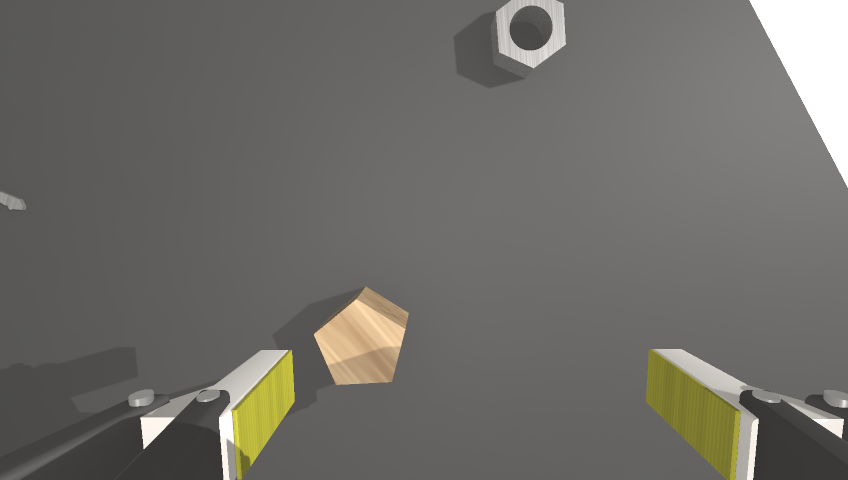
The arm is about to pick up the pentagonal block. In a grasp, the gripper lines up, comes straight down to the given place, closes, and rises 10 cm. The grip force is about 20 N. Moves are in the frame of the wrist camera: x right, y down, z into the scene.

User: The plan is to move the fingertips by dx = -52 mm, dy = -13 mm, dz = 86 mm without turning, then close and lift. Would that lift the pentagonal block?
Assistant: No.

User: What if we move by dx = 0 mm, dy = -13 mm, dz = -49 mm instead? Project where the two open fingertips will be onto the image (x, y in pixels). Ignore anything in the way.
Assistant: [200, 402] and [813, 403]

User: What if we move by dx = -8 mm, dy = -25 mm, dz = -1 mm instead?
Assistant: [266, 296] and [623, 294]

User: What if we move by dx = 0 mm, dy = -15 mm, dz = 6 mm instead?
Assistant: [300, 321] and [635, 320]

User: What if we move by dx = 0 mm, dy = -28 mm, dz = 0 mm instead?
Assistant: [293, 283] and [646, 280]
